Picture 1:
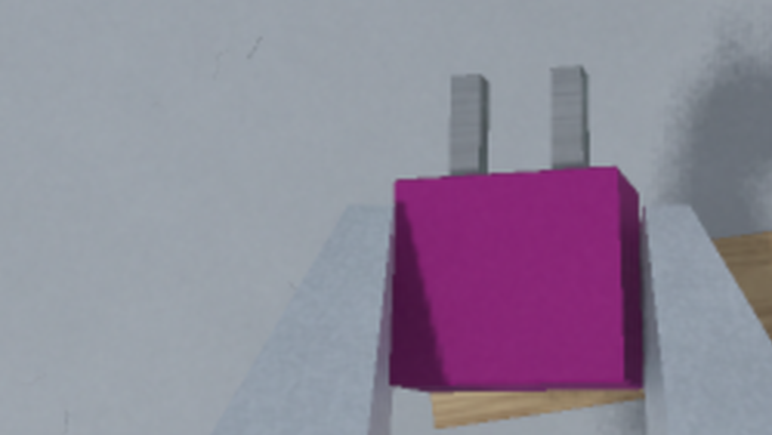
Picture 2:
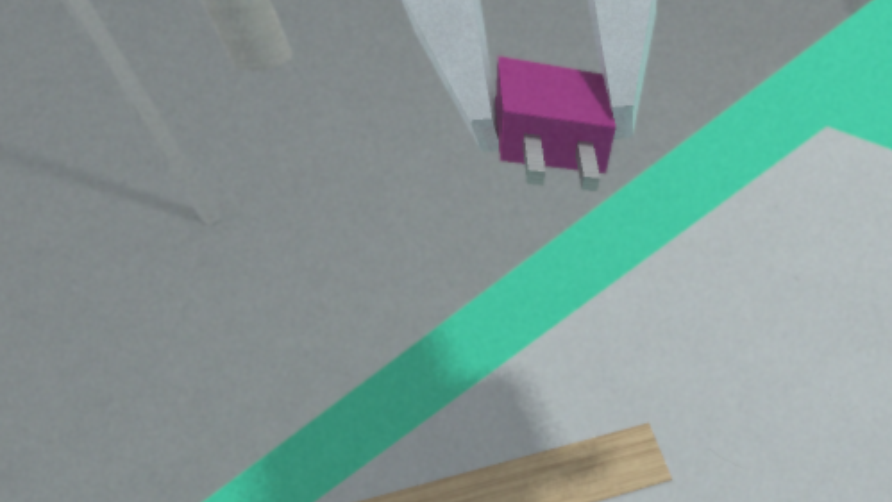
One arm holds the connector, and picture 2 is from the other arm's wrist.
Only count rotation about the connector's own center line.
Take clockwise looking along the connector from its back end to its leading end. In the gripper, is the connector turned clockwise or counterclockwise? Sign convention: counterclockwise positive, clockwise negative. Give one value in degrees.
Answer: 15
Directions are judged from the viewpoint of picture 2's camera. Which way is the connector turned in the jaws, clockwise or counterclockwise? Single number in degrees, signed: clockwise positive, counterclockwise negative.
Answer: 15
